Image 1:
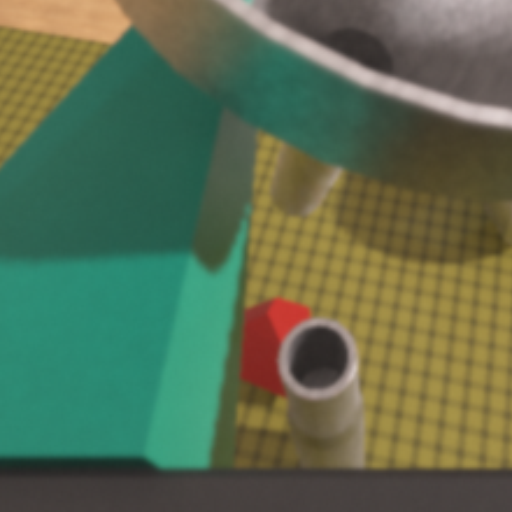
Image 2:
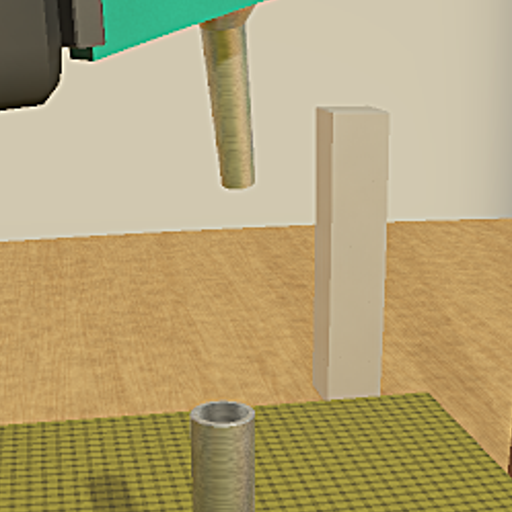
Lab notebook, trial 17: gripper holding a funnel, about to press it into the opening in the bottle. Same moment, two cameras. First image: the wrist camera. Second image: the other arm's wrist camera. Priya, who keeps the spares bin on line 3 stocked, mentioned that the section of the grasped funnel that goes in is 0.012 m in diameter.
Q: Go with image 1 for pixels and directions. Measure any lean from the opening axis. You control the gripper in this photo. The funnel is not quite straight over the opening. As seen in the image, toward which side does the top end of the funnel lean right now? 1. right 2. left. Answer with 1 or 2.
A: 1
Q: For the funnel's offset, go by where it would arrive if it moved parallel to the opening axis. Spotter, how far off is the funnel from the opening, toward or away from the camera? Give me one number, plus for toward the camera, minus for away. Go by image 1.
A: -5.9 mm
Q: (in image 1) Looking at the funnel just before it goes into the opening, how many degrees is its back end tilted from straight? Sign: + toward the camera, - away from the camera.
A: +13°
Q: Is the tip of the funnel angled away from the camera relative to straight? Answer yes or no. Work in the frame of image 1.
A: yes
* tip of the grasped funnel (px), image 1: (296, 190)
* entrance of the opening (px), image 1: (317, 356)
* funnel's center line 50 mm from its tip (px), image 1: (358, 51)
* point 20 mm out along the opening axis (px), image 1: (313, 326)
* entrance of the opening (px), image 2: (222, 412)
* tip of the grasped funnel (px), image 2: (238, 182)
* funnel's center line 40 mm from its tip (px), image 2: (225, 48)
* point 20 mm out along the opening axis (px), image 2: (221, 349)
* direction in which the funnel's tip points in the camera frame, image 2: [0.10, 0.81, 0.59]
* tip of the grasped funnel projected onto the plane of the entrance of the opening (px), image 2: (240, 408)
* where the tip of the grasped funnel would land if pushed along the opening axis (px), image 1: (316, 332)
